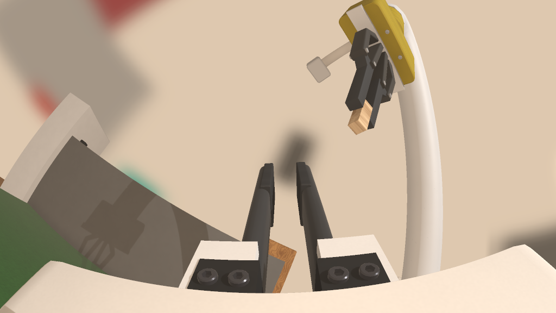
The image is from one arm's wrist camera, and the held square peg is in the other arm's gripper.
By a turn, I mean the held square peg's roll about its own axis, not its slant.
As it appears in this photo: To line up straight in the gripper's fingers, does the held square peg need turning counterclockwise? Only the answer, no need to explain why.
no

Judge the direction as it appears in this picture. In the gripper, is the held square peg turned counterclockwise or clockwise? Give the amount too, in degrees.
12 degrees counterclockwise

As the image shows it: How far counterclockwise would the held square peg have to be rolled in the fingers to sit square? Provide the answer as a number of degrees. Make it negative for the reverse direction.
-12
